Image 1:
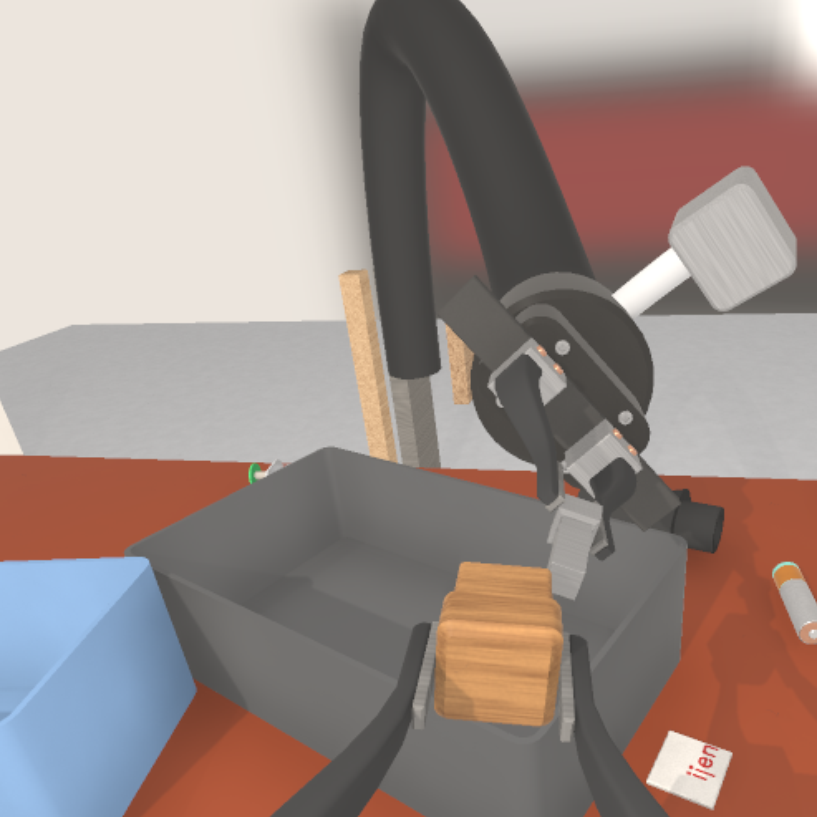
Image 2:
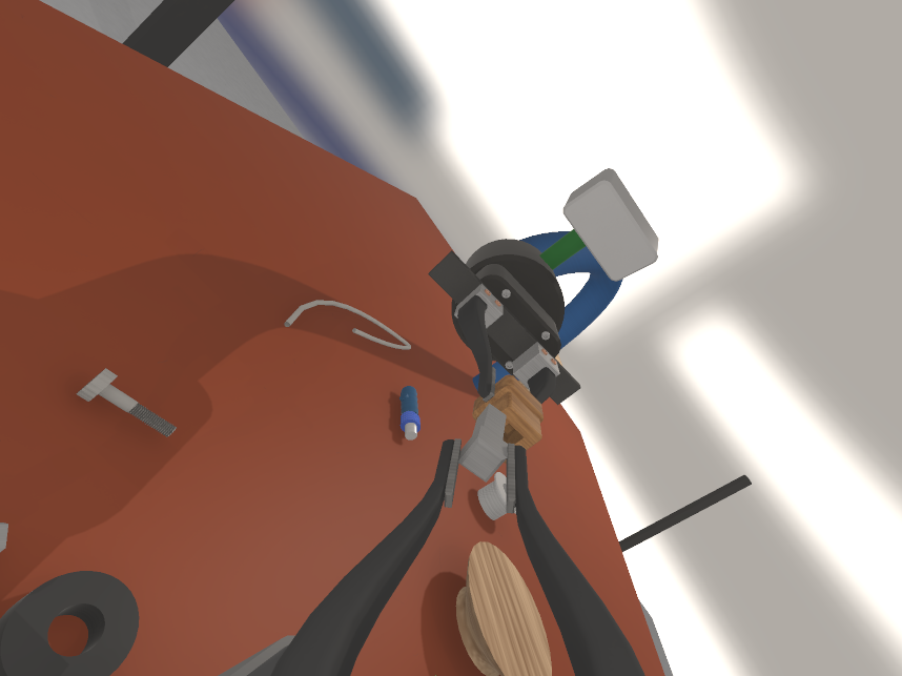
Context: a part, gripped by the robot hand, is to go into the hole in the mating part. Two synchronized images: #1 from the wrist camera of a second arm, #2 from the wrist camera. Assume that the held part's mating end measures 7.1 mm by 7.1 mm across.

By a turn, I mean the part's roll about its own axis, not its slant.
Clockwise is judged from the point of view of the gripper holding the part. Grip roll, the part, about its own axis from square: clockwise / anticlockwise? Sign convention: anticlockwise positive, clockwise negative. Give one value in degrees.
-32

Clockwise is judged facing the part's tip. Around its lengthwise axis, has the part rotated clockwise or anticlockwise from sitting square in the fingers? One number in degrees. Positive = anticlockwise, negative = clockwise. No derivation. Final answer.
32

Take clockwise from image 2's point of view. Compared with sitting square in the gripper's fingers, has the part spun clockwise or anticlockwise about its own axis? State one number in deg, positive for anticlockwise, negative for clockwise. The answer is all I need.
-32

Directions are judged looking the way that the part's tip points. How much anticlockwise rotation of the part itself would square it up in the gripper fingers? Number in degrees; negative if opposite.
32
